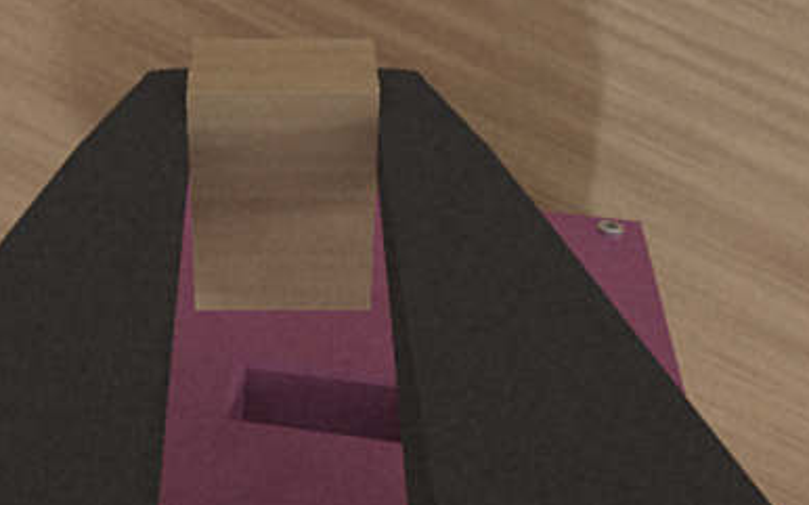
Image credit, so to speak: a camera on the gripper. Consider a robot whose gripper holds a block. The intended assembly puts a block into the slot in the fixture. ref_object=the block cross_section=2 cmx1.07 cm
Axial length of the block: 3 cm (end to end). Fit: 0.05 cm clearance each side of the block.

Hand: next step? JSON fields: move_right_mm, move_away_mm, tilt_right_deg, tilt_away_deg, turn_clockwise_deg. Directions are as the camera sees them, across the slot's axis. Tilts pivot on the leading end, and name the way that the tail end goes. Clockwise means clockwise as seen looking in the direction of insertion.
{"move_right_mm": 5.2, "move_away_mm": 3.6, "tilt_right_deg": 2, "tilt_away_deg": 13, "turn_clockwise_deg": 10}
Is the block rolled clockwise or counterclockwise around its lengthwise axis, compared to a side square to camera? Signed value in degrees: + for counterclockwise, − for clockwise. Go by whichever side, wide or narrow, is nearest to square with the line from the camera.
0
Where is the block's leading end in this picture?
[282, 278]
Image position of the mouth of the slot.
[319, 398]
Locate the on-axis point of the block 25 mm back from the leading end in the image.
[282, 101]
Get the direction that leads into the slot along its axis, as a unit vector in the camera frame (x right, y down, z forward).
[-0.04, 0.97, 0.23]
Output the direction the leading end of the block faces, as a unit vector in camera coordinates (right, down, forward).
[0.00, 0.89, 0.45]
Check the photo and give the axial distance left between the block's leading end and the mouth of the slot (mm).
17.9 mm
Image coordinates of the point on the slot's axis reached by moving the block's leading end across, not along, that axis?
[327, 266]
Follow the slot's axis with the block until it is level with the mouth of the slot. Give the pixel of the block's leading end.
[276, 412]
